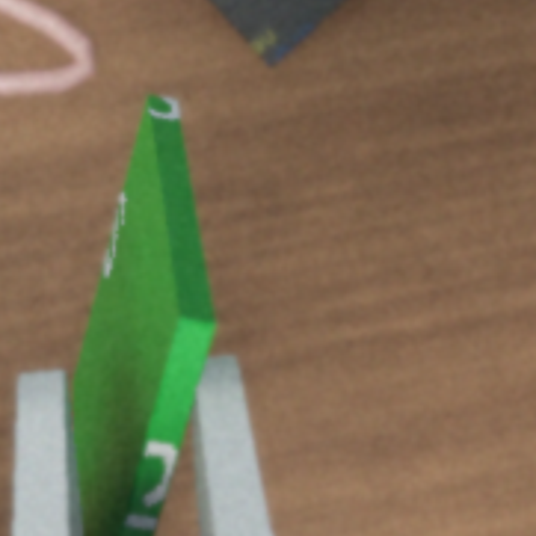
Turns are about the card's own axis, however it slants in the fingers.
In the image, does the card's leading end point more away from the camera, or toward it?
Away

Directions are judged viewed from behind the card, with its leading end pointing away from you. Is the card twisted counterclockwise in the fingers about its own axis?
No
